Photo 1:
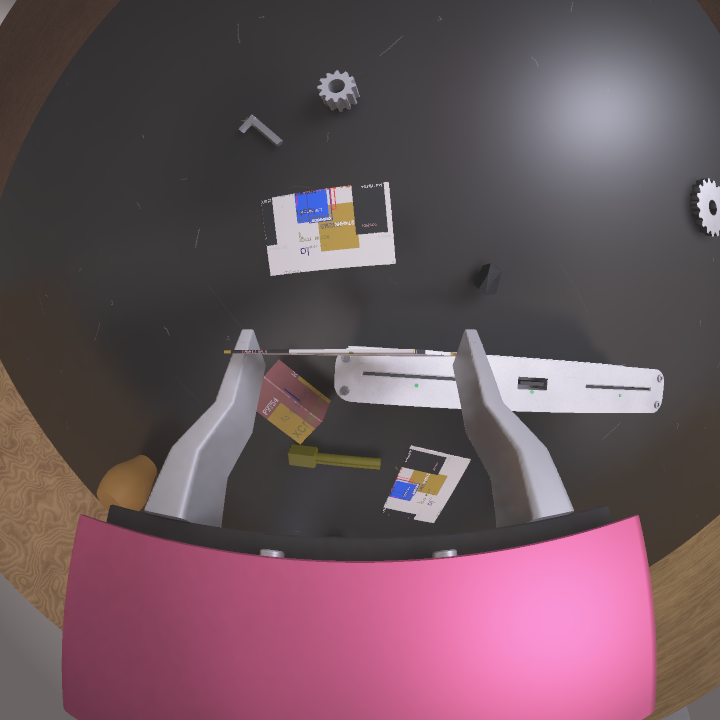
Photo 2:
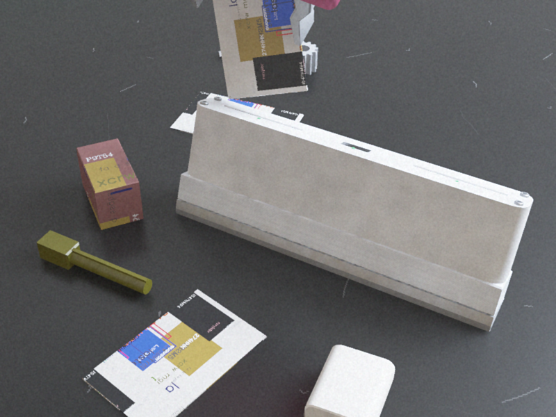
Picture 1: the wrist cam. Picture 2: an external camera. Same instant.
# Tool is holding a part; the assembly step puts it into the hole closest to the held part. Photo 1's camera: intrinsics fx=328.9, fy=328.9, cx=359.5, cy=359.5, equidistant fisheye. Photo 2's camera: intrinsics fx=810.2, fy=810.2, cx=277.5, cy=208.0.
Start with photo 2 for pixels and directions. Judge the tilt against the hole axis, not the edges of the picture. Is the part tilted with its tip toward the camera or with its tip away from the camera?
It's tilted 9° with its tip toward the camera.
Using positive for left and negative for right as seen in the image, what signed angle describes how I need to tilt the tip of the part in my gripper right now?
19°
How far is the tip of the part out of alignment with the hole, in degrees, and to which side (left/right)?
19 degrees, right
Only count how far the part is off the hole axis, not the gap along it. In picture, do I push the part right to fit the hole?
No
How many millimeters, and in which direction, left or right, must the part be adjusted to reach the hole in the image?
0.8 mm, left
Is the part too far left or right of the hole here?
right
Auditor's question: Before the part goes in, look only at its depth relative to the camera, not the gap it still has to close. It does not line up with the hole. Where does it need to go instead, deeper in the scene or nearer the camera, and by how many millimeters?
Nearer the camera, 11.4 mm
